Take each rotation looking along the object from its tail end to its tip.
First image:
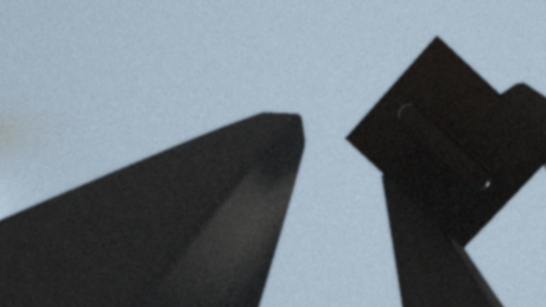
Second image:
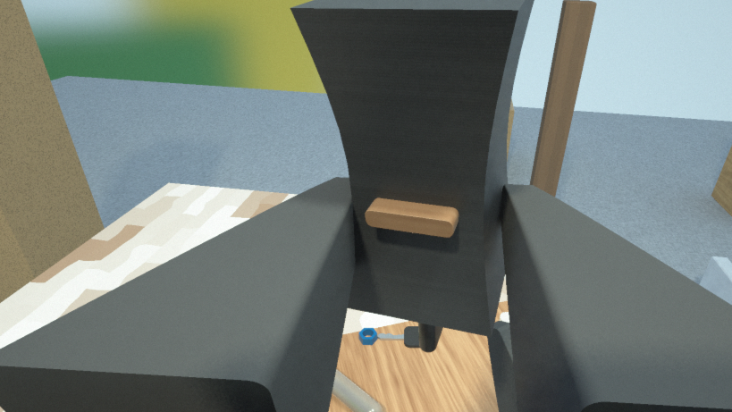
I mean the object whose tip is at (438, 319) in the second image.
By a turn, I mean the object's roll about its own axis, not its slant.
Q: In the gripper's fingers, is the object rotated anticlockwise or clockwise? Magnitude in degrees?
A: 14 deg clockwise
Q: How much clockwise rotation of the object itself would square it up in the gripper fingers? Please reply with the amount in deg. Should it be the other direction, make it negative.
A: -14
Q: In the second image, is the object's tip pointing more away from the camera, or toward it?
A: away
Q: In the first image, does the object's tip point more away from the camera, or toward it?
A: toward
